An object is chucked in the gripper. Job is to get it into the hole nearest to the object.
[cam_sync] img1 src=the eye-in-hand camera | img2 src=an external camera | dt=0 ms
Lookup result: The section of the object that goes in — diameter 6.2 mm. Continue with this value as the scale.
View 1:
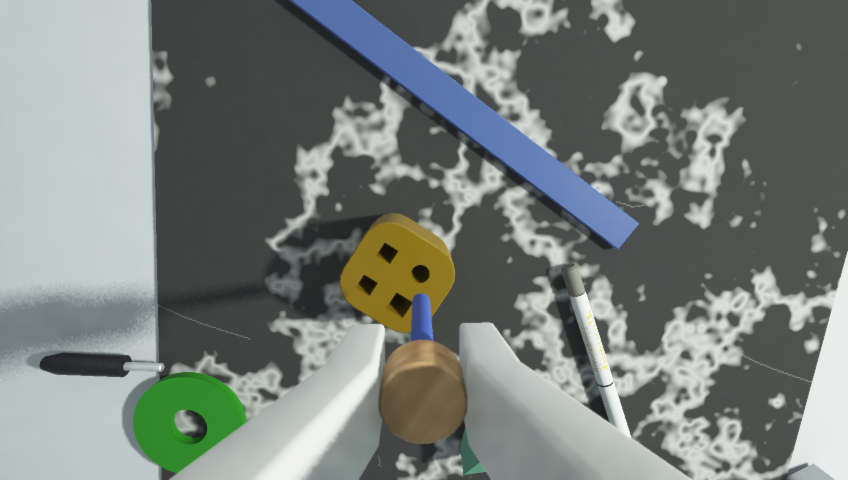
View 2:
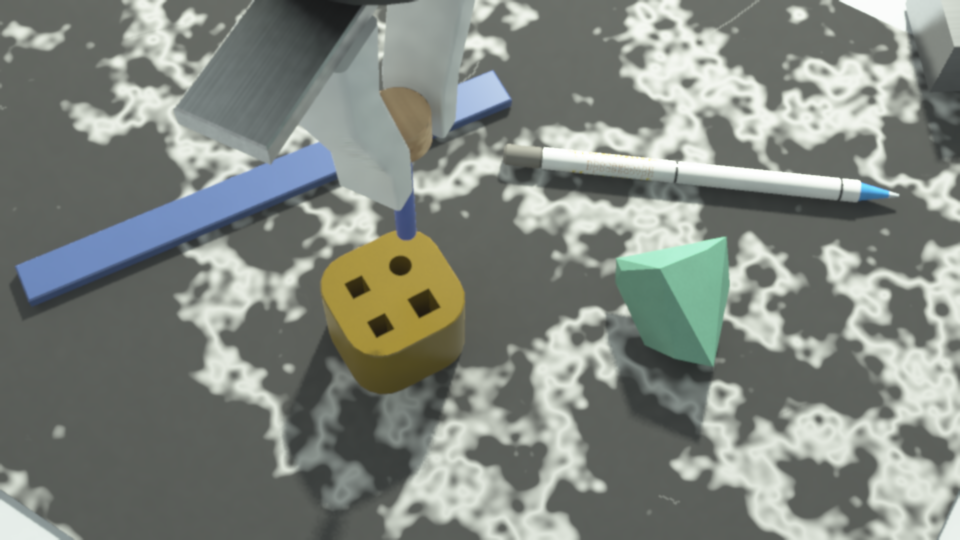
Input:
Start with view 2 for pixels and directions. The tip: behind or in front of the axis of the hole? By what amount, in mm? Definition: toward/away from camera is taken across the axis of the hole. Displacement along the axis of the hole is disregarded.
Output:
1.8 mm in front

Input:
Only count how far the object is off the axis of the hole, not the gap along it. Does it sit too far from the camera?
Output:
No.

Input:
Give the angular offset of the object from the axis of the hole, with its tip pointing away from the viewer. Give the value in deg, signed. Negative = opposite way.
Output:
0

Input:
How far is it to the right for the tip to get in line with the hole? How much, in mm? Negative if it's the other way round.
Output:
-2.8

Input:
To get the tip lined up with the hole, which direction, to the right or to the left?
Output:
left
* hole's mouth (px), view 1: (420, 273)
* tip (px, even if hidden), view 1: (420, 301)
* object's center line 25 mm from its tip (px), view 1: (421, 328)
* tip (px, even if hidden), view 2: (406, 232)
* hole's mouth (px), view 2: (400, 265)
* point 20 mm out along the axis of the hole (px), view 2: (397, 235)
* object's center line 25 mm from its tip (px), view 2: (403, 190)
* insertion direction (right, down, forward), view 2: [-0.01, 0.46, 0.89]
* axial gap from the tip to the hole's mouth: 24.7 mm
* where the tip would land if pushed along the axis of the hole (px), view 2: (409, 269)
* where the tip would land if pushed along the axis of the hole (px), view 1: (420, 281)
